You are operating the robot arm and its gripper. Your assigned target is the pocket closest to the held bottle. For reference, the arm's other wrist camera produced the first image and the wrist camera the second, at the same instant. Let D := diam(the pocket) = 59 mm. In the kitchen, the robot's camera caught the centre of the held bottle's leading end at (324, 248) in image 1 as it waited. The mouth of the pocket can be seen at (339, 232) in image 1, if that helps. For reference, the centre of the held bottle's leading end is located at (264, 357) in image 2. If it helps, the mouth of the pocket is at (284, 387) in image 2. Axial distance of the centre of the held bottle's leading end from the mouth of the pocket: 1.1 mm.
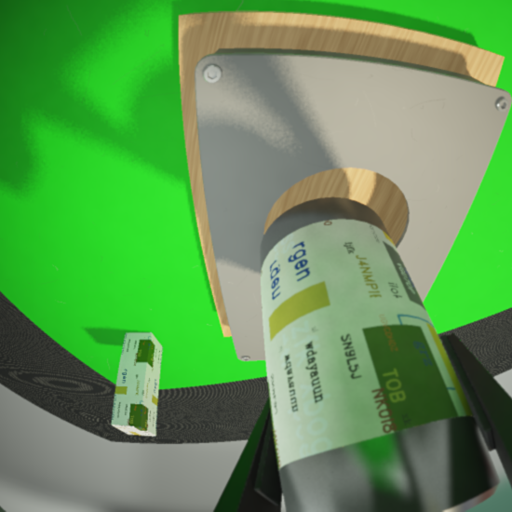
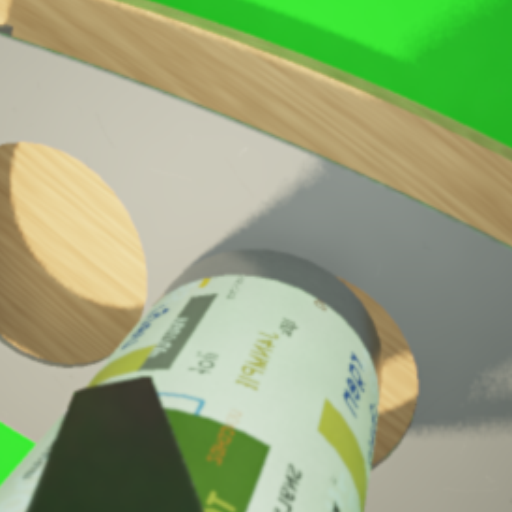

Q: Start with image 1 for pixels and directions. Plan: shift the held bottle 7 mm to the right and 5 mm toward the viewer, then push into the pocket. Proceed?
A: Not yet. Swing the held bottle's rear end 2 degrees away from the viewer, pivoting on its leading end. Then make that move, and push it straight in.

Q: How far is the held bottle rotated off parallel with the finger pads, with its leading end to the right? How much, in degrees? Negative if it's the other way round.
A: -1
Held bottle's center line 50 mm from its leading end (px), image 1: (353, 358)
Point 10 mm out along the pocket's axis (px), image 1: (344, 250)
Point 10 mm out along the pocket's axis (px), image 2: (273, 413)
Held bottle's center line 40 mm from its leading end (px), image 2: (210, 479)
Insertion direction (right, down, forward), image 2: [0.46, -0.35, 0.81]
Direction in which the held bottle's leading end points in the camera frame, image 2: [0.43, -0.37, 0.82]
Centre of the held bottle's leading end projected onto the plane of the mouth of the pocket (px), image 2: (265, 354)
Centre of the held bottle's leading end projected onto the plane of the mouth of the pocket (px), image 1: (323, 246)
